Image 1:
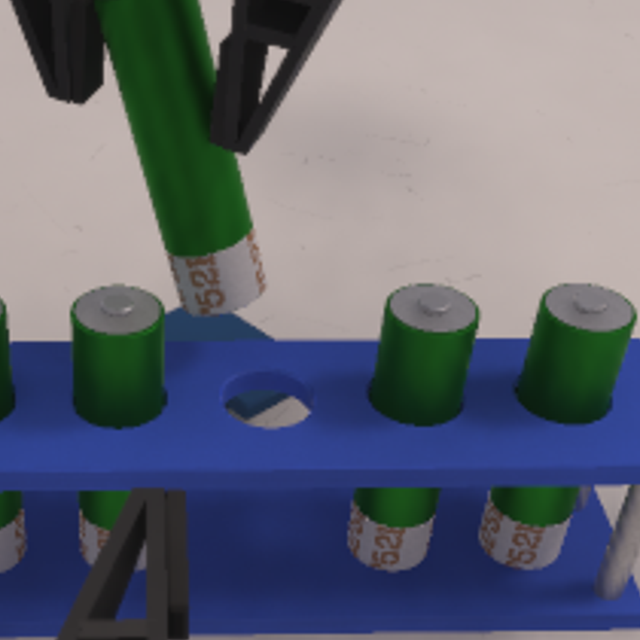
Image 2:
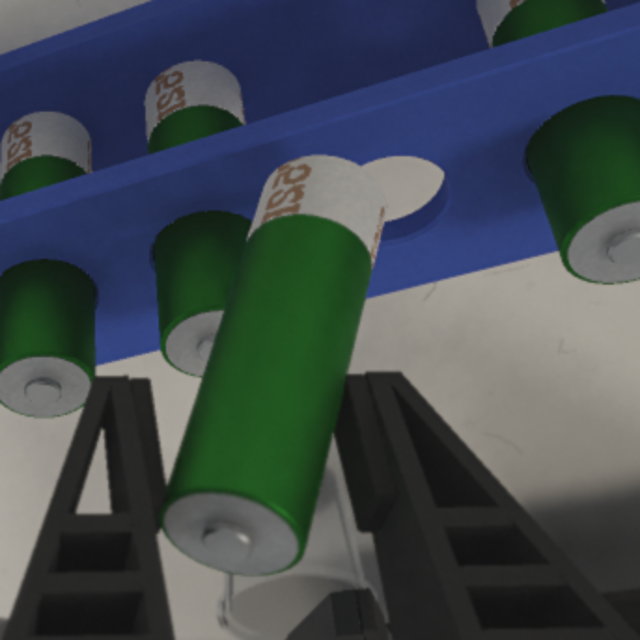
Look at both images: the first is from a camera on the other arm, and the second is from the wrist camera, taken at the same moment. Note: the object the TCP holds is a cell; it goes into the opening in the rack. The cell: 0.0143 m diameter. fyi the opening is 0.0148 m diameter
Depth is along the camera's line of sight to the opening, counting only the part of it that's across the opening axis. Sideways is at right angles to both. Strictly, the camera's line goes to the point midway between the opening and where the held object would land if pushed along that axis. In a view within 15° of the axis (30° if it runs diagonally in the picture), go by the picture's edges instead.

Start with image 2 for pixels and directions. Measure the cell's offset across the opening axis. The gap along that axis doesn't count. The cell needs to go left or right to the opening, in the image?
Right

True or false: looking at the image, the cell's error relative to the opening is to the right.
False

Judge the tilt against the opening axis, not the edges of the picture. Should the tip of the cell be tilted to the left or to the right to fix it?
The tip should be tilted to the left.

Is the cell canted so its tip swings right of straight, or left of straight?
Right

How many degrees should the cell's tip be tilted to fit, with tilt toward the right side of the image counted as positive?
-16.1°

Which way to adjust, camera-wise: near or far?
Far.

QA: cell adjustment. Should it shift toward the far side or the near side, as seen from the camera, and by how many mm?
Far side, 13.0 mm
